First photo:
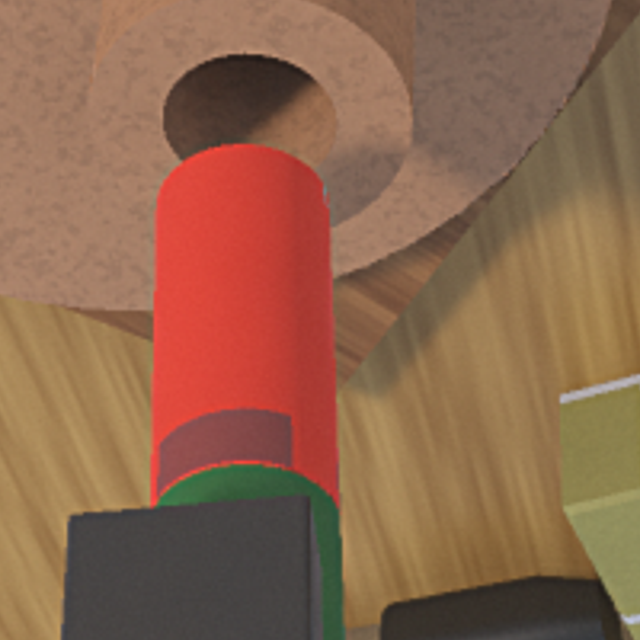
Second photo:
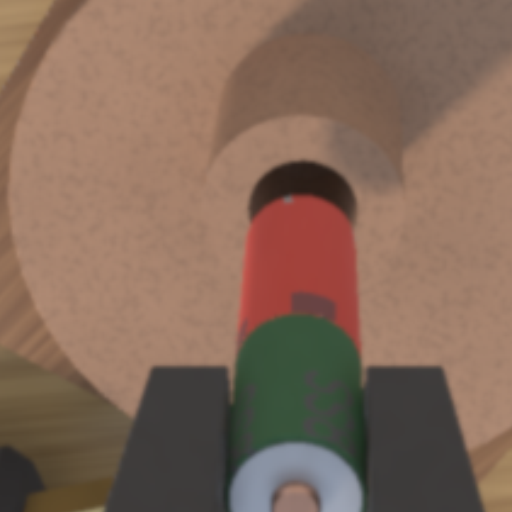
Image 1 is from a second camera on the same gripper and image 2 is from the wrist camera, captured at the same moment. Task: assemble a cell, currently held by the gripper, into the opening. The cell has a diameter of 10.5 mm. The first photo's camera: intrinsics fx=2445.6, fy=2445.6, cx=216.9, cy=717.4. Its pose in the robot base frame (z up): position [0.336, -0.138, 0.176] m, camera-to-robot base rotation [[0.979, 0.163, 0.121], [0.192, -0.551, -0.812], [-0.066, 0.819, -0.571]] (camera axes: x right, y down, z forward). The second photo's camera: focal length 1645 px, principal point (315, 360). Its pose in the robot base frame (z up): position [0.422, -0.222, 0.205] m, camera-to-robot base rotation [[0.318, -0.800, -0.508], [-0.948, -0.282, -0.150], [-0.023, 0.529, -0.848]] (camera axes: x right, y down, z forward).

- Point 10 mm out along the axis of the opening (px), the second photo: (299, 259)
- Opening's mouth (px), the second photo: (303, 210)
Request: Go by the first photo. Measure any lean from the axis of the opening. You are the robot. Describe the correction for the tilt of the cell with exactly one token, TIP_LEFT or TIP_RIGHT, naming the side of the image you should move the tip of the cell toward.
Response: TIP_RIGHT
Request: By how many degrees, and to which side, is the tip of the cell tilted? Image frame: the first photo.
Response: 3.8° to the left
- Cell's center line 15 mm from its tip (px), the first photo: (244, 391)
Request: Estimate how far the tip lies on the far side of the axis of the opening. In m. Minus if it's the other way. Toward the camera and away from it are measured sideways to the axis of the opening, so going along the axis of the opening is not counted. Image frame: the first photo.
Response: 0.000
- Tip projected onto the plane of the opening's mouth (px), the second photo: (303, 210)
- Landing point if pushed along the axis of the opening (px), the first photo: (249, 123)
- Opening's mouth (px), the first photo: (249, 123)
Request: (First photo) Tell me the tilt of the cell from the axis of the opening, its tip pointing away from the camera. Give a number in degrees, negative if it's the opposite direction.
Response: -0.7
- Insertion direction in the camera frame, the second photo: [0.02, -0.53, 0.85]
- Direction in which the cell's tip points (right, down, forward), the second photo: [0.00, -0.47, 0.88]
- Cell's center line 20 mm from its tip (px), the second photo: (298, 343)
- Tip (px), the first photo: (242, 204)
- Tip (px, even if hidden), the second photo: (300, 245)
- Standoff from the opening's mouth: 0.007 m
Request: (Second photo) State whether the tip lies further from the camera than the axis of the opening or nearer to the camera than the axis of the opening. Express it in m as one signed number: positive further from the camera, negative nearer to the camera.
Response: 0.000
